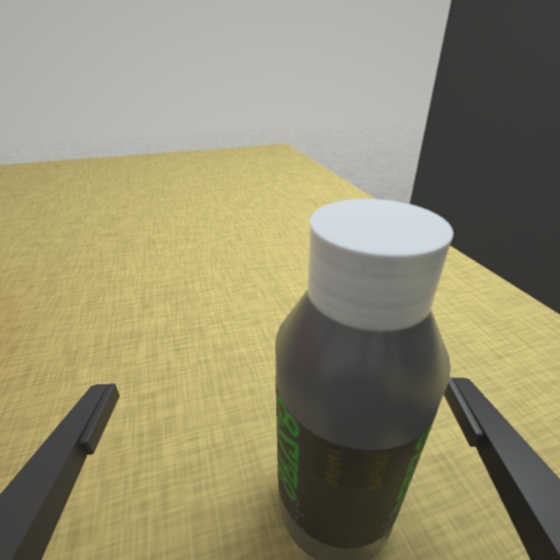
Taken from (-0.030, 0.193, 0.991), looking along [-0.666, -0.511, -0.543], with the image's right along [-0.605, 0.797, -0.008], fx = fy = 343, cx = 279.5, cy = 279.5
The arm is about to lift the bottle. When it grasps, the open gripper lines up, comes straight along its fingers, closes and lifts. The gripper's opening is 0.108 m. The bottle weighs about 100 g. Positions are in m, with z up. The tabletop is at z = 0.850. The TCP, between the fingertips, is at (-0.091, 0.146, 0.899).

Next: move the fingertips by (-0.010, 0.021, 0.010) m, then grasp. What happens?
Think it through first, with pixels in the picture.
Open fingertips: (177, 378) and (529, 371)
Their height above the table: 0.059 m
Way in: clear.
The fingers overlap it by 0.029 m from their tips.
Width at the pads: 0.042 m
Once gripped, the pads press on it head-on.
Weight: about 100 g
Center of mass: (347, 415)
The pads can hold that.
Answer: It's held firmly, and lifts cleanly.
